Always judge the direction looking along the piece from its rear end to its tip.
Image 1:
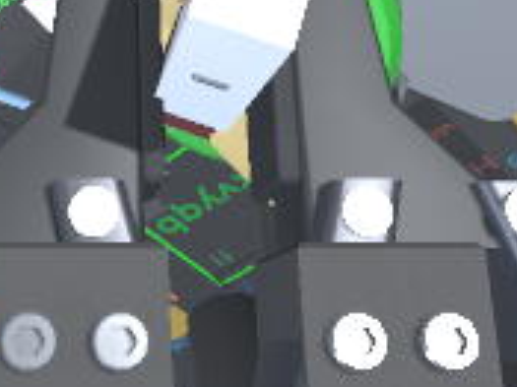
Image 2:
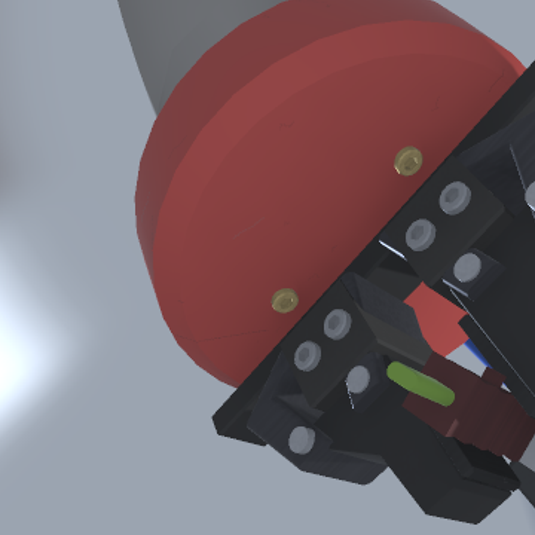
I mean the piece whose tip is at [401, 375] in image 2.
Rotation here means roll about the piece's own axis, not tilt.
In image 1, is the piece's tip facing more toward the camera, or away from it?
Away
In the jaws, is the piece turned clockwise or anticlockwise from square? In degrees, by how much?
20° clockwise
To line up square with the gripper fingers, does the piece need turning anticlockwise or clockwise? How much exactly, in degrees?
20° anticlockwise
